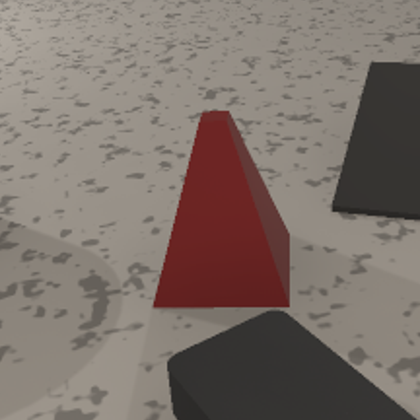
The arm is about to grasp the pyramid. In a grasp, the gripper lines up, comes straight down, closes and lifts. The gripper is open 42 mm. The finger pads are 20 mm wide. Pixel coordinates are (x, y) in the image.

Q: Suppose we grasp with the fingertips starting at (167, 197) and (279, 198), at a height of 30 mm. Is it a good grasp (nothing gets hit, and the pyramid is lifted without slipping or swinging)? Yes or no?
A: Yes
